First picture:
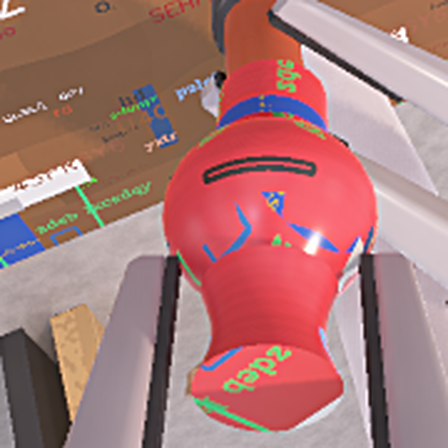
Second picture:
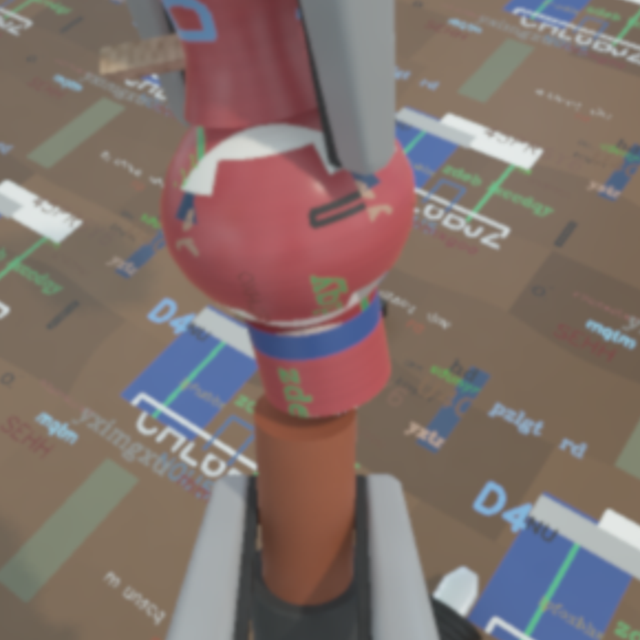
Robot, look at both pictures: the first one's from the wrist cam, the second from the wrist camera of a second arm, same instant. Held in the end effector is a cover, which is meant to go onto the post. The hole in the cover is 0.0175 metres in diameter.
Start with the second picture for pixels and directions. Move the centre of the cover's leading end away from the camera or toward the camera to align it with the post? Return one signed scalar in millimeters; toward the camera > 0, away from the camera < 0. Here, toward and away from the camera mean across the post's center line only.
2.6
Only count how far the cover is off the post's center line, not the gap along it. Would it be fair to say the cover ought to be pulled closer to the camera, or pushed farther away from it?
pulled
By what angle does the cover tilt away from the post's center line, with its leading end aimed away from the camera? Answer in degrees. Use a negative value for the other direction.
2
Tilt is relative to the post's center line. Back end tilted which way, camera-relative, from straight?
Toward the camera.
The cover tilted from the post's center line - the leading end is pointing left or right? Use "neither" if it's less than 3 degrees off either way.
right
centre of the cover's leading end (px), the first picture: (272, 101)
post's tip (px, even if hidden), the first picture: (270, 108)
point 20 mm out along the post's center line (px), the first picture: (277, 166)
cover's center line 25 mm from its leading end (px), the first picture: (271, 194)
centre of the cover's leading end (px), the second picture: (327, 376)
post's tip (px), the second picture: (304, 409)
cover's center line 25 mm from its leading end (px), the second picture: (295, 238)
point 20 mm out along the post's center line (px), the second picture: (302, 300)
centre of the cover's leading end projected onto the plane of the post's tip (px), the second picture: (327, 400)
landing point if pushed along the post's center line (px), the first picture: (271, 89)
